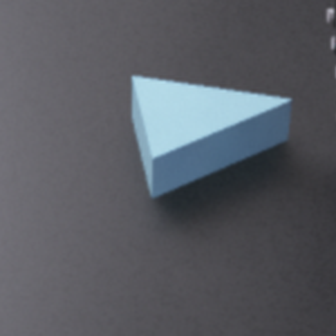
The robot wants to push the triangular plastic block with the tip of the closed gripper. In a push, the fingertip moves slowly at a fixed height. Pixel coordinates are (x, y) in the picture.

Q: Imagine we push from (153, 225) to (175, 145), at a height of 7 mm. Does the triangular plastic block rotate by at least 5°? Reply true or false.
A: true
